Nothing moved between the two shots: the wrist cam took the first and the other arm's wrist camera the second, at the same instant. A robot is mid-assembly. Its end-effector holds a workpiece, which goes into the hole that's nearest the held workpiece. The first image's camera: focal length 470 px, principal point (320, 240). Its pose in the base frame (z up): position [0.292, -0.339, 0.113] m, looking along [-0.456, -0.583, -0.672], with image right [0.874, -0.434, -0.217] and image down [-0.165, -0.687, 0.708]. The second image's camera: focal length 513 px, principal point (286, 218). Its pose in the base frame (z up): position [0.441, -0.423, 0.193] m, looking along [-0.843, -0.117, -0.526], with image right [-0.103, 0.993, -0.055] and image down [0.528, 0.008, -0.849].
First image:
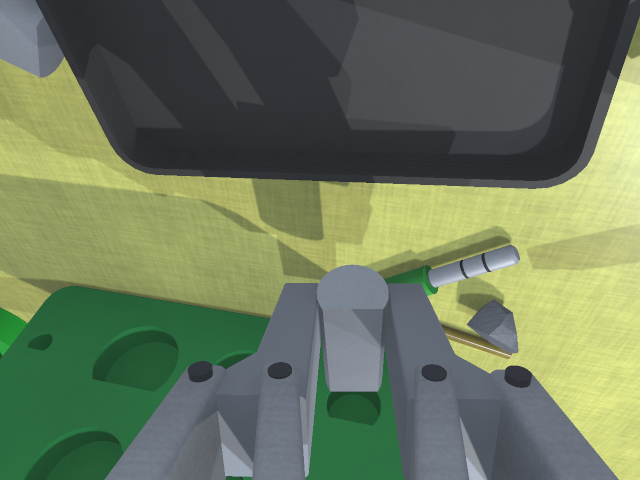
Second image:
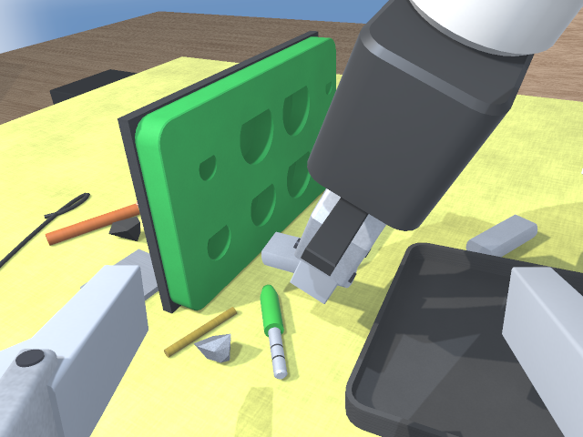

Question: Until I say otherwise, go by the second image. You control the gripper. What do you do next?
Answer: Twist the workpiece 10° clockwise, as seen from its back end. Shift the workpiece 4.6 mm toward the bottom of the picture and 4.8 mm away from the viewer. Then guide it straight in.
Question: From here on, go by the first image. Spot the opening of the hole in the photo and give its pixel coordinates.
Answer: (353, 404)
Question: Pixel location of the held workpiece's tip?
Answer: (353, 376)
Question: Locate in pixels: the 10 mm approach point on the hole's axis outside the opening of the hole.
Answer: (354, 392)
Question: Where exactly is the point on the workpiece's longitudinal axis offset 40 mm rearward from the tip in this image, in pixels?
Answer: (352, 303)
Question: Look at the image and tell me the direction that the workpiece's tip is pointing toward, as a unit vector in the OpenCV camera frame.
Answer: [0.06, 0.68, 0.73]
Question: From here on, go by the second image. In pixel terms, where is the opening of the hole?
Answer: (219, 242)
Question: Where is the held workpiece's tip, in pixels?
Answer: (270, 248)
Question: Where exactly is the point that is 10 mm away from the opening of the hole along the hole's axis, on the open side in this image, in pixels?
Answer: (234, 246)
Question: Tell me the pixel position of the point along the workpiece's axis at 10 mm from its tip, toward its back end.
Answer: (287, 252)
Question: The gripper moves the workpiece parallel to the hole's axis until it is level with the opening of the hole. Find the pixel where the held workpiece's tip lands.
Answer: (217, 232)
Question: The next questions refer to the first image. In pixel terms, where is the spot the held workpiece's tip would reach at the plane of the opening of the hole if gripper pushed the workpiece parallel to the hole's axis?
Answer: (352, 420)
